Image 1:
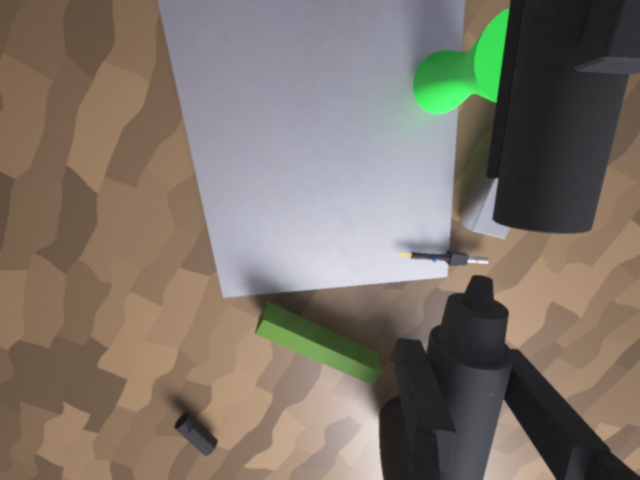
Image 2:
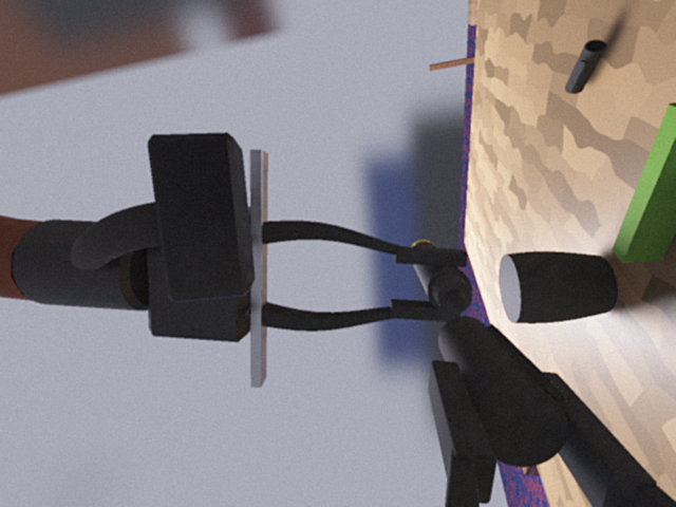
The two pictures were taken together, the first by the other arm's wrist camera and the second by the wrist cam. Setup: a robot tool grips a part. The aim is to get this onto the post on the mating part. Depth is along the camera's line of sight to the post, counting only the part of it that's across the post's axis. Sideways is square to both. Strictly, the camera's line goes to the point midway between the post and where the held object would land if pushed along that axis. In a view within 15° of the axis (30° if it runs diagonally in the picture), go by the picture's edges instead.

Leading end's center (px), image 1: (538,223)
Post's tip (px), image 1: (482,278)
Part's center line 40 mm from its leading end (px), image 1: (577,20)
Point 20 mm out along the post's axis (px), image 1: (498,197)
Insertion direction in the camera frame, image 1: [-0.03, 0.96, 0.29]
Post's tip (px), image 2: (458,302)
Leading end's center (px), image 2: (464,340)
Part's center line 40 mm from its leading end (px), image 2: (506,404)
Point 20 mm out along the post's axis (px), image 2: (472,321)
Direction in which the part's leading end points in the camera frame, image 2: [0.13, -0.12, 0.98]
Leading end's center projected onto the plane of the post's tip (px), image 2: (455,325)
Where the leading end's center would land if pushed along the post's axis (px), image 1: (524,282)

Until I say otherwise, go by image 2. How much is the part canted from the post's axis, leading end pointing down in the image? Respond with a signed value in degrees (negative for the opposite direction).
2.5

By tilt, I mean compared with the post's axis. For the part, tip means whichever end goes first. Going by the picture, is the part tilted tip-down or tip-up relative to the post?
tip-down

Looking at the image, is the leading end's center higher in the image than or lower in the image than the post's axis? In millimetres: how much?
Lower, 10 mm
